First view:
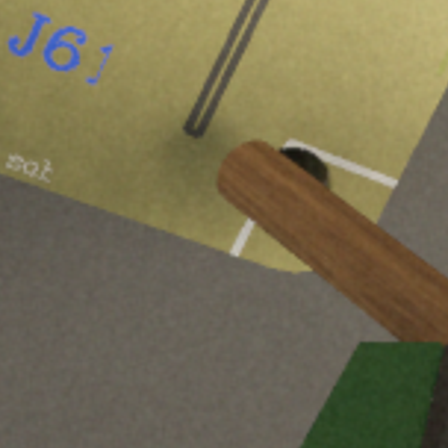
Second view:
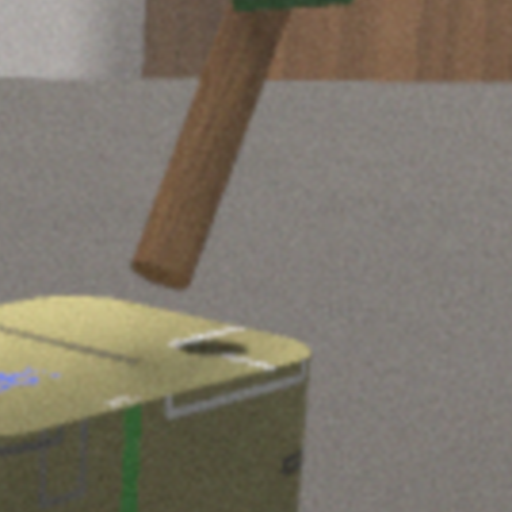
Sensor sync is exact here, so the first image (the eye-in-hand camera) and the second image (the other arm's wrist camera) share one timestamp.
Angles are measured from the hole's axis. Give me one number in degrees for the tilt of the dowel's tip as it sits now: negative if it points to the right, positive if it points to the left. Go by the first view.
+30°
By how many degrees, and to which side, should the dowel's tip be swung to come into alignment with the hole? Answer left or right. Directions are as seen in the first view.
30 degrees, right
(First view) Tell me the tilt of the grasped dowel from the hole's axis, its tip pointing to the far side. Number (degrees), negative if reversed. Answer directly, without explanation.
-15
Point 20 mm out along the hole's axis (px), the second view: [222, 170]
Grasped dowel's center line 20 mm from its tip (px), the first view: [369, 266]
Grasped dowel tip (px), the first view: [246, 170]
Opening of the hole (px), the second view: [212, 347]
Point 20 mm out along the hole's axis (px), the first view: [306, 263]
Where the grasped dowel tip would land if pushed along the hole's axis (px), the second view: [156, 352]
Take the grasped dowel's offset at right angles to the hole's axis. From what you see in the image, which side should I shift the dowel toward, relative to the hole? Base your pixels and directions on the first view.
The right
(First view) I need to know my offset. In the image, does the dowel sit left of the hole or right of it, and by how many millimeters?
Left of it, 4.5 mm
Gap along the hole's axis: 8.7 mm
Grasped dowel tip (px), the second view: [159, 276]
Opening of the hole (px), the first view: [292, 182]
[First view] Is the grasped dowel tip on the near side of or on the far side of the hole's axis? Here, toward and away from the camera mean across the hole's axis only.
Near side
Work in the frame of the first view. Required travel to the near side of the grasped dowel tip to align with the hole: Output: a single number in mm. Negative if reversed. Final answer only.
-5.9
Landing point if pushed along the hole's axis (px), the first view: [243, 139]
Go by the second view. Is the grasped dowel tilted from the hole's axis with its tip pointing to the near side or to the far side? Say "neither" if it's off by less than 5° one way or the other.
Near side
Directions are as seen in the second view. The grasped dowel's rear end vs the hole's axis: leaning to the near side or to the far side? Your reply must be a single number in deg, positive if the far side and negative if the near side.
30
